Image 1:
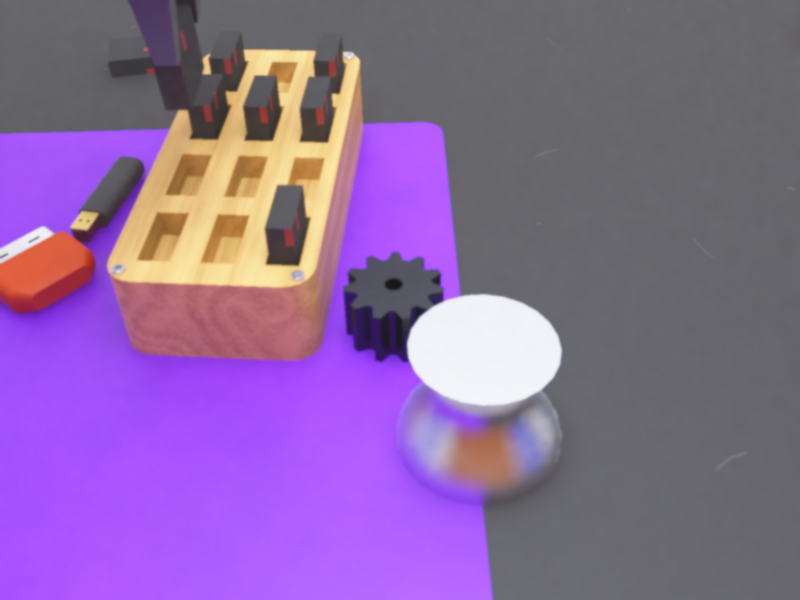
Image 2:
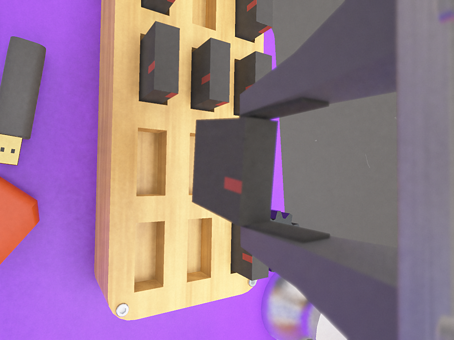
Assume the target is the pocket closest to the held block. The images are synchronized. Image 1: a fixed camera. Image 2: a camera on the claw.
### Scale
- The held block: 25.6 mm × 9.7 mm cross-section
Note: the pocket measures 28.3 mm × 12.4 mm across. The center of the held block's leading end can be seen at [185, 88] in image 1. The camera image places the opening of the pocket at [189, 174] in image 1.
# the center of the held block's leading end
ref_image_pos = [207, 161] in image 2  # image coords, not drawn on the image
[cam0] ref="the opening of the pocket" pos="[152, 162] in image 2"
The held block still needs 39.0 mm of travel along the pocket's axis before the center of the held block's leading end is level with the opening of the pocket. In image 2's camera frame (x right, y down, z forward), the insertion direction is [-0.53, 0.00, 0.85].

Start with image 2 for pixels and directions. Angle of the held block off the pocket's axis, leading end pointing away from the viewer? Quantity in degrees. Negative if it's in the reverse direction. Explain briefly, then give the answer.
Leading end at [207, 161]
20 mm back along its center line: [243, 169]
If it were straight, that would be at [243, 159]
The difference has a component of 1.0 px toward the viewer
At about 3.16 px/mm, that's 1.0 / 3.16 = 0.3 mm
Its tail end leans asin(0.3 / 20) = 1° that way, so its leading end points away from the viewer
So: 1
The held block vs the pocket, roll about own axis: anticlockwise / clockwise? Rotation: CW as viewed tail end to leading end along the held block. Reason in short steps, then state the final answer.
Across its leading end, its midline runs from [205, 201] to [209, 121]
Matched to the pocket, that would run from [204, 201] to [210, 121]
So it's rolled about 2° anticlockwise
So: anticlockwise
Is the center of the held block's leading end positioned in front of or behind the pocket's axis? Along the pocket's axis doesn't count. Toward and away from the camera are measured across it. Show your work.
Image 2: leading end at [207, 161], pocket at [152, 162]
Image 1: leading end at [185, 88], pocket at [189, 174]
Let g be the gap along the axis, d the offset away from image 2's camera, and s the offset downward in image 2
s ≈ 1.1 mm
In image 2 it looks 17.1 mm out along the axis: 0.3 g + 0.95 d - 0.01 s = 17.1
In image 1 it looks 31.0 mm out along the axis: 0.83 g - 0.14 d - 0.54 s = 31.0
Solving: g = 39.0 mm, d = 5.7 mm
So: behind
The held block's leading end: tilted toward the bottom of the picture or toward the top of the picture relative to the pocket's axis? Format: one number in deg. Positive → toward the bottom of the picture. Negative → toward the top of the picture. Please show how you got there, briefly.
Leading end at [207, 161]
20 mm back along its center line: [243, 169]
If it were straight, that would be at [243, 159]
The difference has a component of 9.8 px toward the bottom of the picture
At about 3.84 px/mm, that's 9.8 / 3.84 = 2.6 mm
Its tail end leans asin(2.6 / 20) = 7° that way, so its leading end points toward the top of the picture
So: -7
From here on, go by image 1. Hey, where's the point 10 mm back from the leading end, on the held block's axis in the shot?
[179, 65]
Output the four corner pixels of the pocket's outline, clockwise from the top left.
[182, 153], [212, 154], [196, 196], [164, 195]
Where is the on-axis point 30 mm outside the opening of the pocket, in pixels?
[175, 108]
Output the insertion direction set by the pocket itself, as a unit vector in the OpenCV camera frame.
[0.02, 0.73, 0.68]
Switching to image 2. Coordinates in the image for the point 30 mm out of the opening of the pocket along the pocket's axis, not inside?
[179, 160]
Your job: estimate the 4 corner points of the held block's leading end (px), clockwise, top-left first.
[195, 119], [223, 122], [218, 200], [191, 201]
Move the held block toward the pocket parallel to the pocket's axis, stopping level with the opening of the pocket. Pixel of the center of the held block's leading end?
[164, 164]
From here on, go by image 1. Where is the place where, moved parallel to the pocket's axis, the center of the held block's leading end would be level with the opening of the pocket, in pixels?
[202, 175]
